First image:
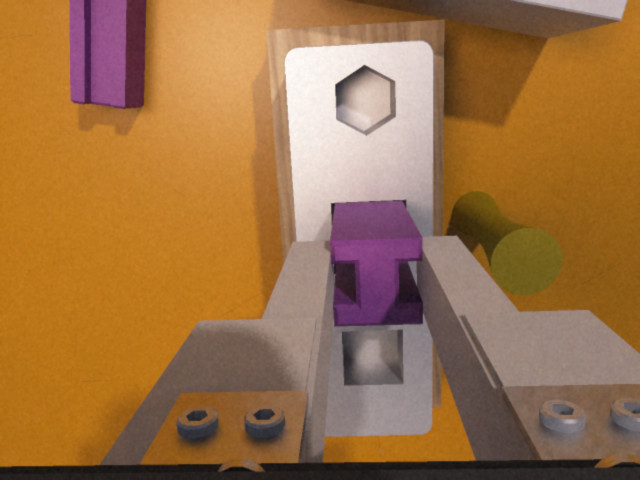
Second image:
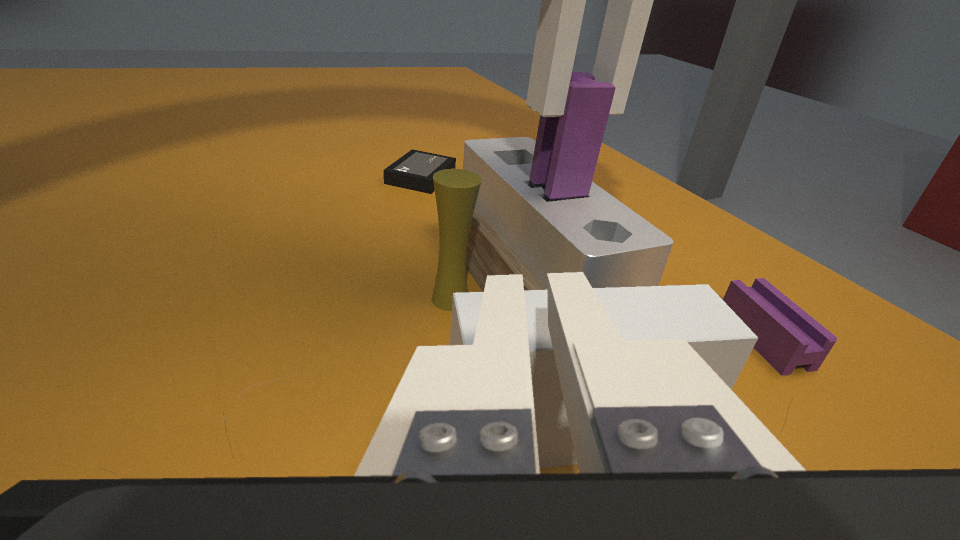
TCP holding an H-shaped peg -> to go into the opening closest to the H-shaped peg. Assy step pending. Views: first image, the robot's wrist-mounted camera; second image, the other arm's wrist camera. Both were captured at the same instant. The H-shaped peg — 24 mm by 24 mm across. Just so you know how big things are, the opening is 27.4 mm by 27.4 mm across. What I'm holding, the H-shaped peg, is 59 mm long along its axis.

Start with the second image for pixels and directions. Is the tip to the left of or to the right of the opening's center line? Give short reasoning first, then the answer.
Tip at (558, 189), opening at (556, 188)
Gap along the axis ≈ 0.6 mm
Pushed straight in, it lands at (557, 190)
Its miss has a component of 1.8 px to the right
Scale that way ≈ 1.82 px/mm
Offset = 1.8 / 1.82 = 1.0 mm
=> right
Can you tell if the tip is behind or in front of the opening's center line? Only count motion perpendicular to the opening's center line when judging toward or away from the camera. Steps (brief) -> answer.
The second image: tip at (558, 189), opening at (556, 188)
The first image: tip at (369, 233), opening at (369, 237)
Let g be the gap along the axis, d the offset away from the second image's camera, and s the offset to the right in the second image
s ≈ 1.0 mm
In the second image it looks 0.0 mm out along the axis: 0.92 g + 0.39 d = 0.0
In the first image it looks 0.2 mm across the axis (right is positive): -0.68 d - 0.73 s = 0.2
Solving: g = 0.6 mm, d = -1.4 mm
=> in front
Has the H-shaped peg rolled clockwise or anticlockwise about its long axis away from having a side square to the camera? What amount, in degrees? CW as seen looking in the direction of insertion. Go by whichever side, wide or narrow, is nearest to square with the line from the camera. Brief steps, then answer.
Across its tip, its midline runs from (540, 190) to (574, 187)
Square to the camera, that would run from (538, 185) to (577, 192)
So it's rolled about 35° anticlockwise
=> anticlockwise, 35°
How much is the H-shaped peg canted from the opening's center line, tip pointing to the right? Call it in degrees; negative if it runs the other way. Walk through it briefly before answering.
Tip at (558, 189)
50 mm back along its center line: (577, 96)
If it were straight, that would be at (575, 95)
The difference has a component of 2.6 px to the right
At about 2.05 px/mm, that's 2.6 / 2.05 = 1.3 mm
Its rear end leans asin(1.3 / 50) = 1° that way, so its tip points to the left
=> -1
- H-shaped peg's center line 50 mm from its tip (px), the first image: (375, 274)
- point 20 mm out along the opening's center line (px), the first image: (372, 253)
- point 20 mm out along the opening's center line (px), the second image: (562, 153)
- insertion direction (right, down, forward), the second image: [-0.09, 0.83, 0.55]
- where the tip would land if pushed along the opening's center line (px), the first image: (369, 233)
